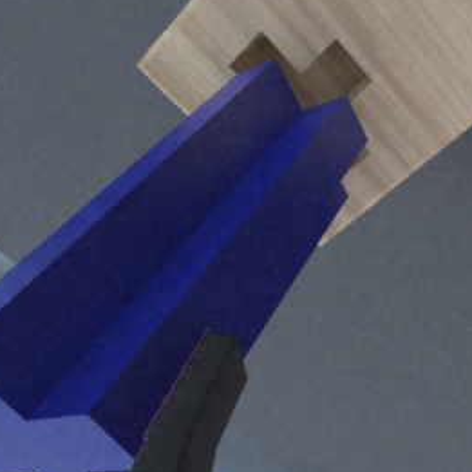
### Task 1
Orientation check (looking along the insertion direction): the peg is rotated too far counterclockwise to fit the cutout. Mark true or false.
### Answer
False
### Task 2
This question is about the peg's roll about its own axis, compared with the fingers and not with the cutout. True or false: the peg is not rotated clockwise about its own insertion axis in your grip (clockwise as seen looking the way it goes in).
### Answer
True
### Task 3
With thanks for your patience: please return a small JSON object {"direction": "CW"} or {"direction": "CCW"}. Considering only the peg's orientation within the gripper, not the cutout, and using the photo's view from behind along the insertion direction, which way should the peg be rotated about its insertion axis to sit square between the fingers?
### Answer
{"direction": "CW"}
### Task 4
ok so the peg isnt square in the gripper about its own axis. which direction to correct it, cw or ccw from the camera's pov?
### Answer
cw
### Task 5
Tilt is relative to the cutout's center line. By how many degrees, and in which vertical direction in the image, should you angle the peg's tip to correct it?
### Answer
8° down
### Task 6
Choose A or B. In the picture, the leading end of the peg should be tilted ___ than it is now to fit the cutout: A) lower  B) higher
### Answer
A
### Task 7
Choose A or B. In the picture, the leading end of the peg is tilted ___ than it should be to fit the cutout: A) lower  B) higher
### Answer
B
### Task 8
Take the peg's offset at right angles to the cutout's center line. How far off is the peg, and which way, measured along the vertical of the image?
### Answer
4.9 mm toward the bottom
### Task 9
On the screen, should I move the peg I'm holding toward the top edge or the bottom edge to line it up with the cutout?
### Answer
top
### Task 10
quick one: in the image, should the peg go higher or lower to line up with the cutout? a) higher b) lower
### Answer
a
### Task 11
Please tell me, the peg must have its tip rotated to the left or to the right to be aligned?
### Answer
To the left.
